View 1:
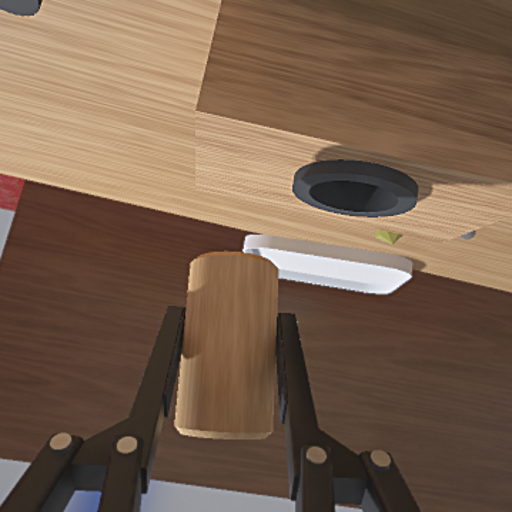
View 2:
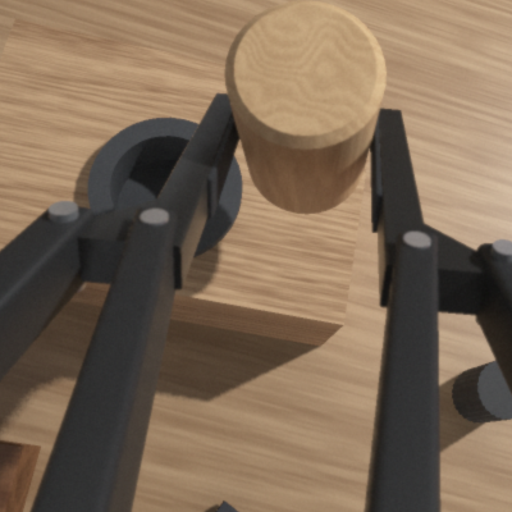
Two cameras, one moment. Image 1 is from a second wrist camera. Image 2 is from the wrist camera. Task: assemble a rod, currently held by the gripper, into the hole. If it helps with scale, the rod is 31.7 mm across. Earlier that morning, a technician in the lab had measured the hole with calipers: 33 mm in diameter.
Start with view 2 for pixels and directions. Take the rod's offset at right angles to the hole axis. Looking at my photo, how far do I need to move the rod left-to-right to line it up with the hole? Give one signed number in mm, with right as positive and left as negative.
-38.5 mm
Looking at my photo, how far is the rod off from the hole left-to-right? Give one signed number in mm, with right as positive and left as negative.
+38.5 mm
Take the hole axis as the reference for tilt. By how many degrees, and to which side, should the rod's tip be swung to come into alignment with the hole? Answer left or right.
7 degrees, left
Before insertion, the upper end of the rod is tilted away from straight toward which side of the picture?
Left
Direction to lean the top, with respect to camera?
Away from the camera.
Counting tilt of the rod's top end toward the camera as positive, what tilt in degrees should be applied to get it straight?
-5°
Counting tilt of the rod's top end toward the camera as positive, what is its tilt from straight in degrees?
5°
